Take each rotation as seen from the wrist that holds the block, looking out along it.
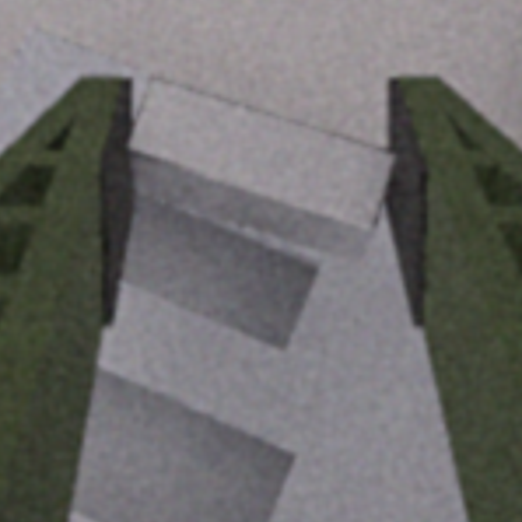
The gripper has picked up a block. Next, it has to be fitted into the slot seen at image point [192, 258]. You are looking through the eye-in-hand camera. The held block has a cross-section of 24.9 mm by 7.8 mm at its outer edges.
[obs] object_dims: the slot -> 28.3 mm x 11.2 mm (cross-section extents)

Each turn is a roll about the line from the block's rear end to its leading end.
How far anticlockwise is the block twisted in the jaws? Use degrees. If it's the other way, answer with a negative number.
-18
